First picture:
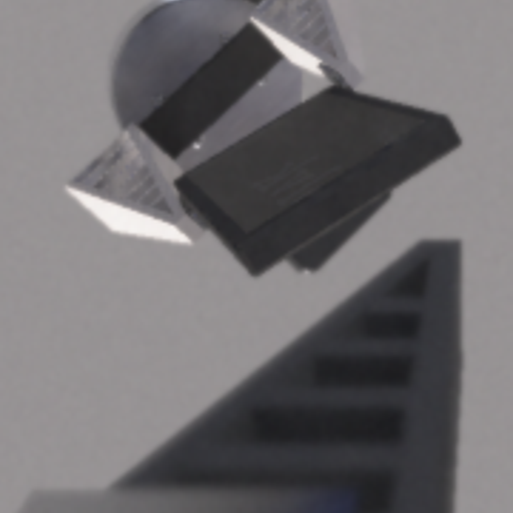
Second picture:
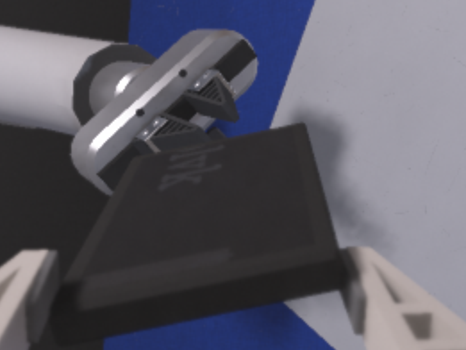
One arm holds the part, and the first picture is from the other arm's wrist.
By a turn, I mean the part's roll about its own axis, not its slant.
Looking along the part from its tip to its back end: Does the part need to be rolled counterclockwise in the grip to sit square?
yes
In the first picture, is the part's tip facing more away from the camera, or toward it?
toward
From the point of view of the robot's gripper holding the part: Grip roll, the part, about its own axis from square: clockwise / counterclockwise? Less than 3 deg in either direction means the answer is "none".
counterclockwise
